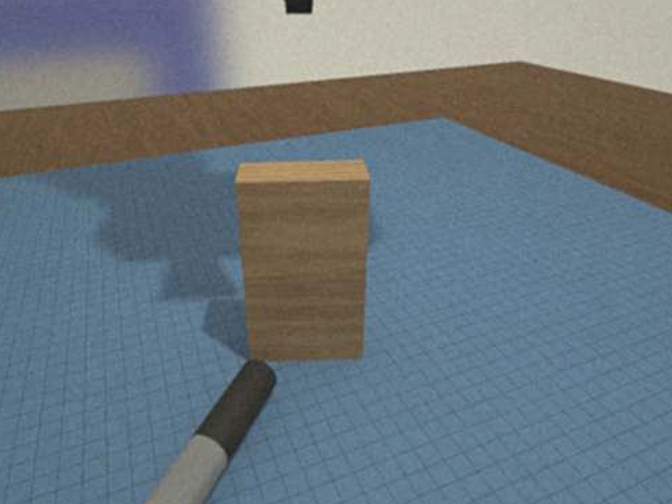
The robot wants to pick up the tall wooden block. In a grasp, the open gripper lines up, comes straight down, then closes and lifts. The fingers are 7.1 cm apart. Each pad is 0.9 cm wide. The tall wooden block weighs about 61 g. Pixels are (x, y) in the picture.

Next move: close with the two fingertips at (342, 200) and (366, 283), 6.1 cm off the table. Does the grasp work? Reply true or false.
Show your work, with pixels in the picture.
Way in: clear.
The fingers overlap it by 3.0 cm from their tips.
Width at the pads: 2.1 cm
Once gripped, the pads press on it head-on.
Weight: about 61 g
Center of mass: (304, 265), 2.1 cm horizontally from the middle of where it's gripped
The pads can hold that.
Answer: true
